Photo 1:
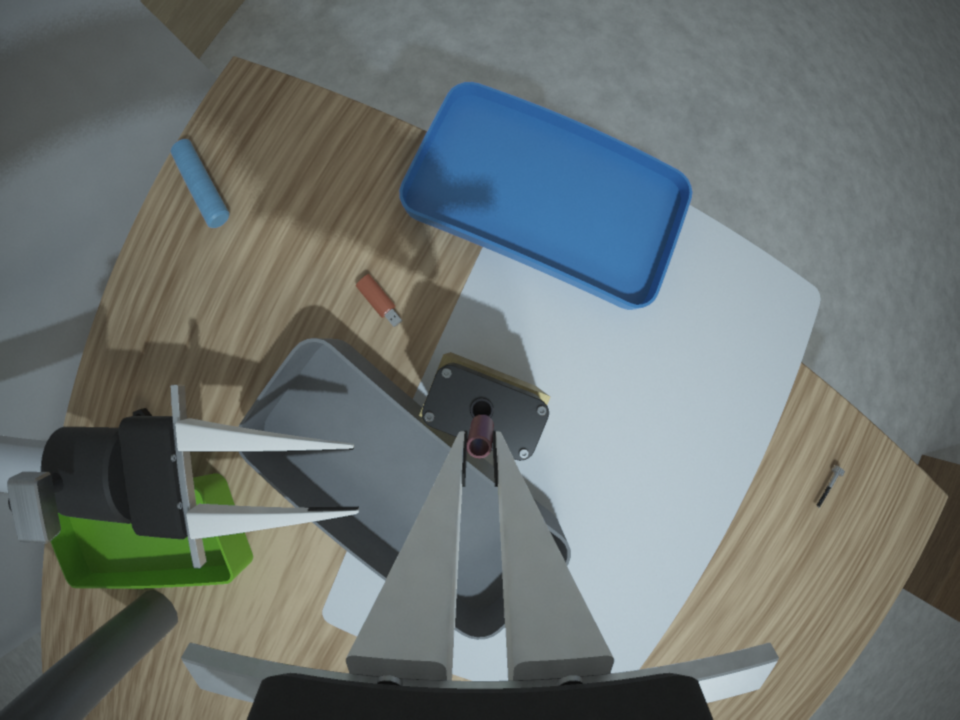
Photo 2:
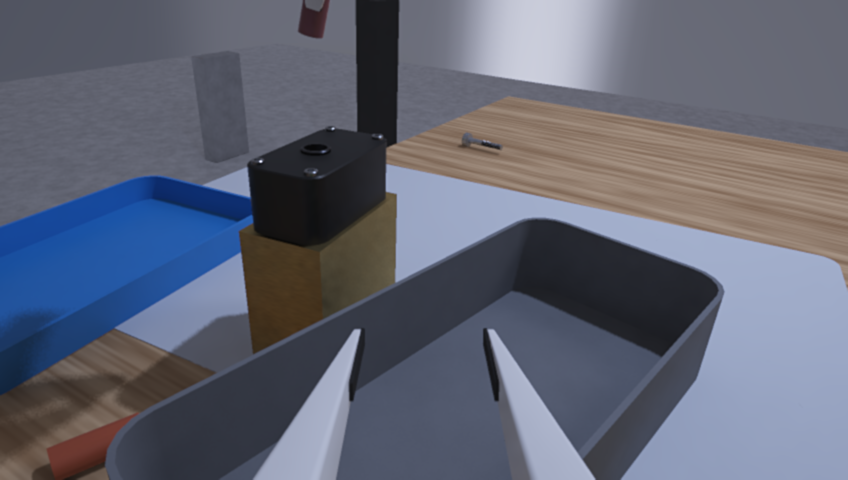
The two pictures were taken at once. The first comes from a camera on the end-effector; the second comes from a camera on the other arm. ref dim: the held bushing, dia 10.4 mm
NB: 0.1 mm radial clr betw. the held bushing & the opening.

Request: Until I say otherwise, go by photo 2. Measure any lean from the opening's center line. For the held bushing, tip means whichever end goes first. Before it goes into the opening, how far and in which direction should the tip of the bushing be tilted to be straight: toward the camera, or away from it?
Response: 7° toward the camera
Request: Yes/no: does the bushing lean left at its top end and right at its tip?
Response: no
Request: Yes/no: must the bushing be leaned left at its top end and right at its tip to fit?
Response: yes
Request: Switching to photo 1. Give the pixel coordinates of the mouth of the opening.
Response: (481, 410)
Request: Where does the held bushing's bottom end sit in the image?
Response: (482, 425)
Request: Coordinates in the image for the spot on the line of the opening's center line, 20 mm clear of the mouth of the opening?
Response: (482, 415)
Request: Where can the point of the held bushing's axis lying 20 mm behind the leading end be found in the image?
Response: (479, 445)
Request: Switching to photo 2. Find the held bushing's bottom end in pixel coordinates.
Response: (310, 33)
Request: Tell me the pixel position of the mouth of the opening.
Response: (315, 147)
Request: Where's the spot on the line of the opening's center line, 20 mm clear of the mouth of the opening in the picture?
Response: (313, 102)
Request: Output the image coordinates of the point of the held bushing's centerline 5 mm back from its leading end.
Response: (312, 21)
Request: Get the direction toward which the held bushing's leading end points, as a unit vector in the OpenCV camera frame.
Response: [-0.28, 0.82, 0.50]
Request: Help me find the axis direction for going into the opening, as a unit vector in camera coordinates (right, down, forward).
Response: [-0.04, 0.89, 0.45]
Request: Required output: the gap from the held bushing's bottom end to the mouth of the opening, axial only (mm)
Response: 48 mm
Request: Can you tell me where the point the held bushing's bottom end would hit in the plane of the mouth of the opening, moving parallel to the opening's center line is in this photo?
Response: (315, 147)
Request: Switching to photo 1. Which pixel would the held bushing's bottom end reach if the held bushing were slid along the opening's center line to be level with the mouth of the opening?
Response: (481, 410)
